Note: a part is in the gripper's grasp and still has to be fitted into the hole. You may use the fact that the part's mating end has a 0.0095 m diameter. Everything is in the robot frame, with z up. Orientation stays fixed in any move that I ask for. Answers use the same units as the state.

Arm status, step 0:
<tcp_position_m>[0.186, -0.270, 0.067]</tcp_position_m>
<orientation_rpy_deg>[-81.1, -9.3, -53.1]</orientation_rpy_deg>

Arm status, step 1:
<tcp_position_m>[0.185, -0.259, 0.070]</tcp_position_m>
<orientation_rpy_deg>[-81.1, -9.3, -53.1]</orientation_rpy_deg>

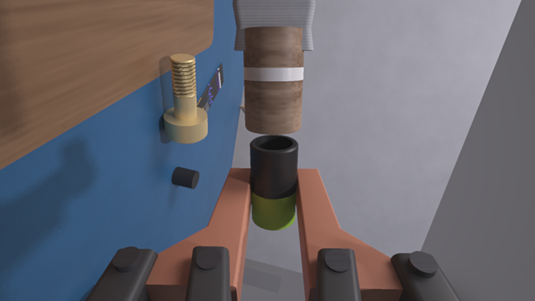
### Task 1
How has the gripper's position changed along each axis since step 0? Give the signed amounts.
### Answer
[-0.001, 0.011, 0.003]
